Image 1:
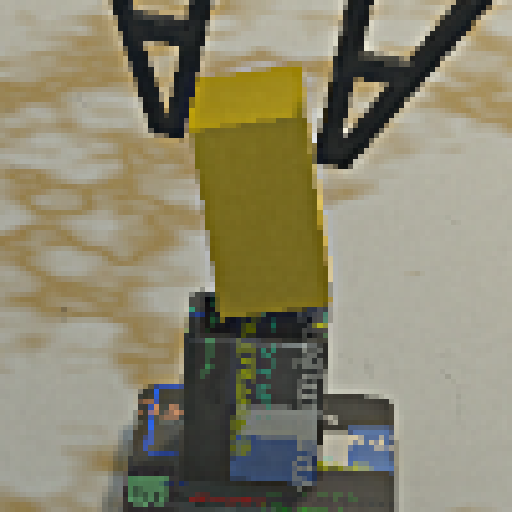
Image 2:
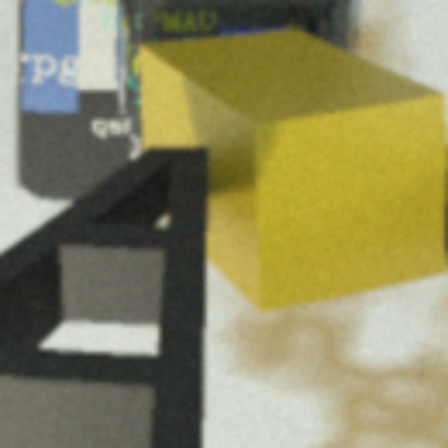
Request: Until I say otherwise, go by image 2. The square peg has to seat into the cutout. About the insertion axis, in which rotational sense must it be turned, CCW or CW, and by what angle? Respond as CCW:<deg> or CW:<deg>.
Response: CW:2.3

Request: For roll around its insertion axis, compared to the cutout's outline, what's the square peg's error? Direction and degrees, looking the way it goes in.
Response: Counterclockwise 2.3°

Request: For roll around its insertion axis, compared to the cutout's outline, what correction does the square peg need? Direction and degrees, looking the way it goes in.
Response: Clockwise 2.3°

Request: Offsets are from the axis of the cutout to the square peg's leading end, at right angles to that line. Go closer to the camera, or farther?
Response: Closer.

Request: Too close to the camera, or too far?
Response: Too far.

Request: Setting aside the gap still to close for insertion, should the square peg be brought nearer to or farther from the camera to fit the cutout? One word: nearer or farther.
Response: nearer

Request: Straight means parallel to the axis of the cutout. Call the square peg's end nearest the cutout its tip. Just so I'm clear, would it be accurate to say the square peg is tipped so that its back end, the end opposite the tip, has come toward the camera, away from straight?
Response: Yes

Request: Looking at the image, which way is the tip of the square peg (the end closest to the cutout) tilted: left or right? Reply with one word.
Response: left

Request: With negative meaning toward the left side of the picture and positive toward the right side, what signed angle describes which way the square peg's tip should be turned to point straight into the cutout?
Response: +13.2°

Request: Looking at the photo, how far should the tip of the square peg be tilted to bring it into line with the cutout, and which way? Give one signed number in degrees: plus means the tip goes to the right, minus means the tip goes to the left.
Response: 13.2°

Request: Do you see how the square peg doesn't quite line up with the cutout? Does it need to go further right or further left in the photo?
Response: It needs to go further right.

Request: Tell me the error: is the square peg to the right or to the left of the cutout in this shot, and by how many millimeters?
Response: To the left, 2.4 millimeters

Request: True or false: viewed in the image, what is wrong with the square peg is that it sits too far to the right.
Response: False
